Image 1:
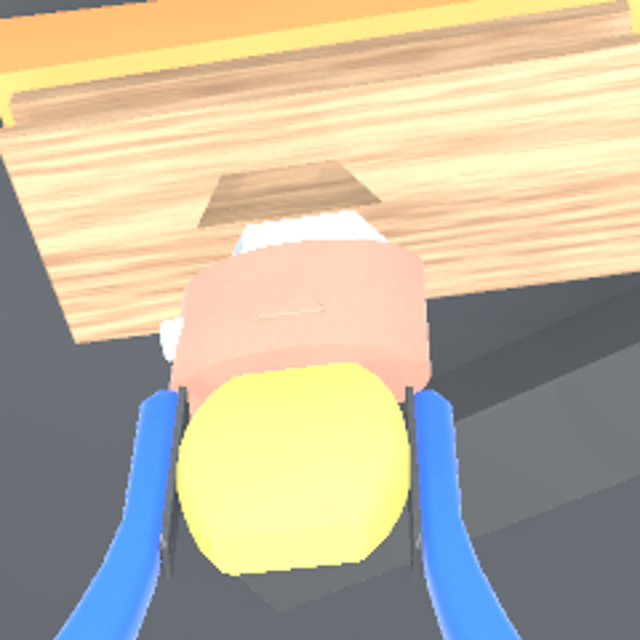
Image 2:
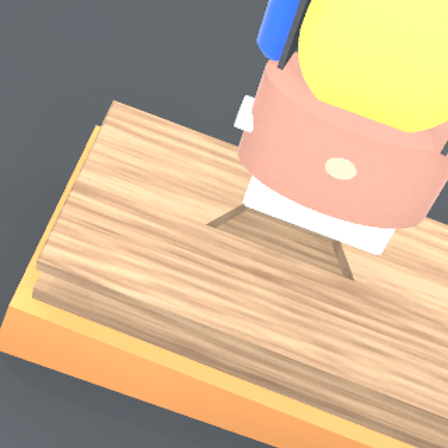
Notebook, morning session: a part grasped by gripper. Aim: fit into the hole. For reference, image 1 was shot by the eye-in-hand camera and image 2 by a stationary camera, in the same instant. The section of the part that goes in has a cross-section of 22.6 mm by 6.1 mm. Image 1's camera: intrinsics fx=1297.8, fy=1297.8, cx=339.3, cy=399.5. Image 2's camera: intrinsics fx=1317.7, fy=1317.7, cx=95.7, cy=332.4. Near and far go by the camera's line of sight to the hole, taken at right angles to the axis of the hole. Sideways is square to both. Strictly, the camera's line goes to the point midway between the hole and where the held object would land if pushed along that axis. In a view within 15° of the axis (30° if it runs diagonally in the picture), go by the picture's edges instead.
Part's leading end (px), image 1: (305, 236)
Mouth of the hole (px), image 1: (283, 191)
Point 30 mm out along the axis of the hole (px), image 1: (273, 336)
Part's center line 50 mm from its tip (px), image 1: (290, 531)
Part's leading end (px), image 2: (315, 215)
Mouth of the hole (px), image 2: (286, 234)
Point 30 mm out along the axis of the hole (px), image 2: (335, 122)
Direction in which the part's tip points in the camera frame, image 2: [-0.10, 0.46, 0.88]
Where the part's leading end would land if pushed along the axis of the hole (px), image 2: (301, 246)
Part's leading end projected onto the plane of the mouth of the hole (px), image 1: (306, 196)
